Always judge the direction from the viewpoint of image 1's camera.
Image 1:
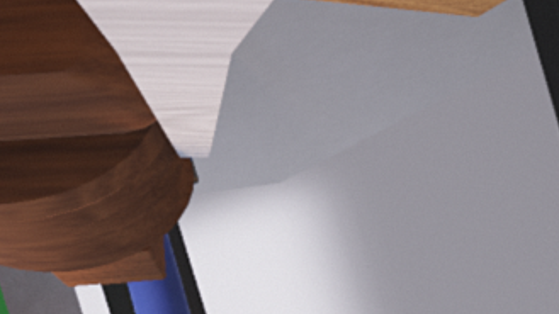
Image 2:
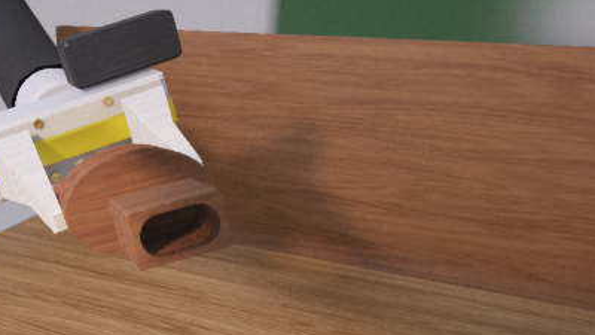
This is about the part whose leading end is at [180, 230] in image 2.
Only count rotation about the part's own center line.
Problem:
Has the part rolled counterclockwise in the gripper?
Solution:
Yes

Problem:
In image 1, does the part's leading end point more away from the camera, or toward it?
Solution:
Away

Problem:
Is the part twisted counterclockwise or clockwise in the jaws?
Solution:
Counterclockwise

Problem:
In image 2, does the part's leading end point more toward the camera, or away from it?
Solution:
Toward
